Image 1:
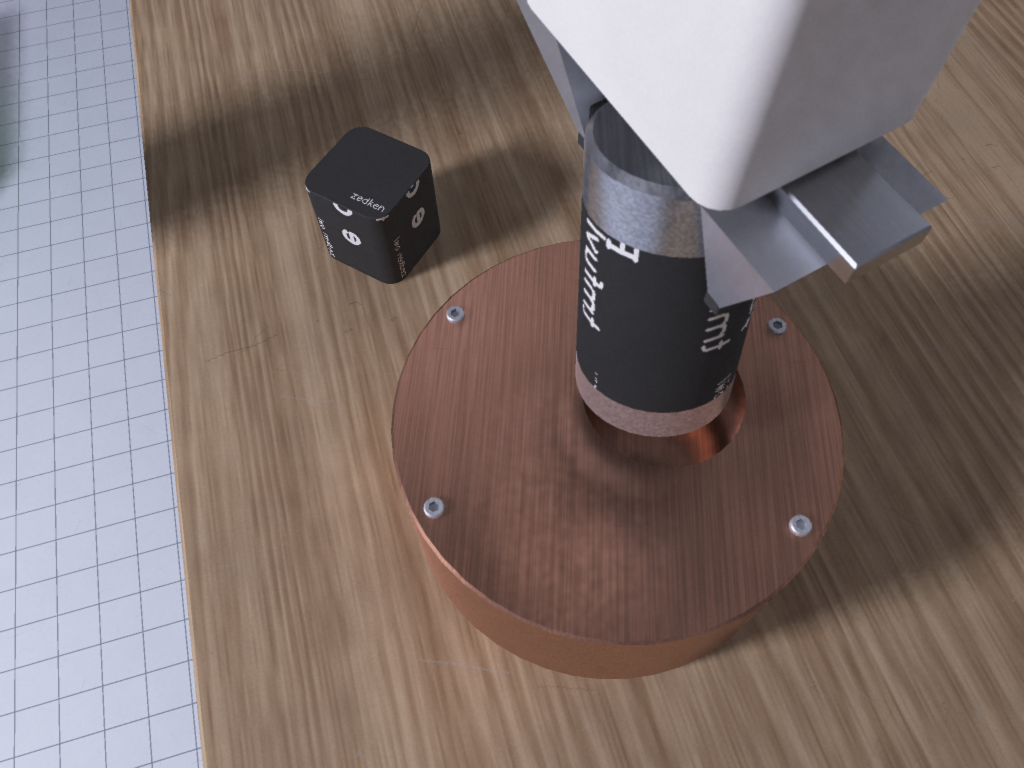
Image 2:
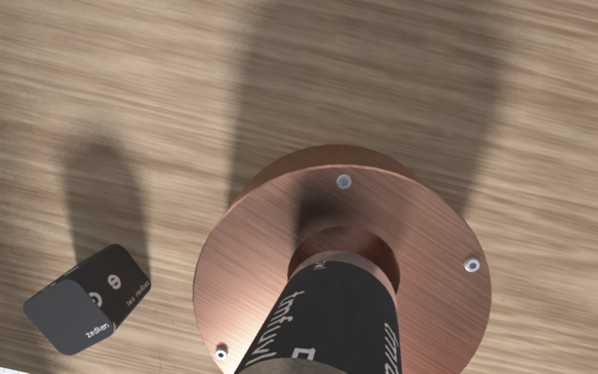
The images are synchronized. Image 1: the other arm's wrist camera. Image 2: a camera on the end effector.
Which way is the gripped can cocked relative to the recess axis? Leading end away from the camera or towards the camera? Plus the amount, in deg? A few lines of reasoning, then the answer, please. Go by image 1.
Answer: If it were straight, the gripped can would be seen about 30° from end-on
It's seen about 41° from end-on
Its tail end leans 41 - 30 = 11° away from the camera, so its leading end points towards the camera
Final answer: towards, 11 degrees
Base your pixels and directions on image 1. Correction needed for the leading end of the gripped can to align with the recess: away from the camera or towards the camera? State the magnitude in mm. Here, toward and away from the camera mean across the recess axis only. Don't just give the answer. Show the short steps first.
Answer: Image 1: leading end at (652, 378), recess at (663, 392)
Image 2: leading end at (340, 300), recess at (343, 278)
Let g be the gap along the axis, d the offset away from image 1's camera, and s the offset to the right in image 1
s ≈ -4.8 mm
In image 1 it looks 3.3 mm out along the axis: 0.5 g + 0.87 d + 0.01 s = 3.3
In image 2 it looks 9.8 mm out along the axis: 0.52 g - 0.71 d - 0.47 s = 9.8
Solving: g = 11.1 mm, d = -2.5 mm
Final answer: away, 2.5 mm
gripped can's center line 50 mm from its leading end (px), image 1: (669, 264)
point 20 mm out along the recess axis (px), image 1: (672, 363)
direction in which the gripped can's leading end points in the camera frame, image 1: [0.04, 0.65, 0.76]
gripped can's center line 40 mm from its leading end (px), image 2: (326, 357)
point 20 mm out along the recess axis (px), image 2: (346, 302)
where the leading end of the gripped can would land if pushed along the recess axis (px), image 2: (339, 287)
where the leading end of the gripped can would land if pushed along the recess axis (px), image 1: (647, 394)
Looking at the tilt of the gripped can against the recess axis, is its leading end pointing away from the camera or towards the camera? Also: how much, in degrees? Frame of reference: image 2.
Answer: away, 6 degrees
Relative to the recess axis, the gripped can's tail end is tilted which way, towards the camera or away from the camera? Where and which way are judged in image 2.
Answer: towards
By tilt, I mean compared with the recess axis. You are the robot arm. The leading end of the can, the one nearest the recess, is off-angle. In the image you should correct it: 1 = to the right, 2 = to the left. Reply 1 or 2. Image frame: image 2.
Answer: 2
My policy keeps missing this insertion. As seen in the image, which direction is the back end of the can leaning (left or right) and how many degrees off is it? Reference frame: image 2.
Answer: Left, 10 degrees
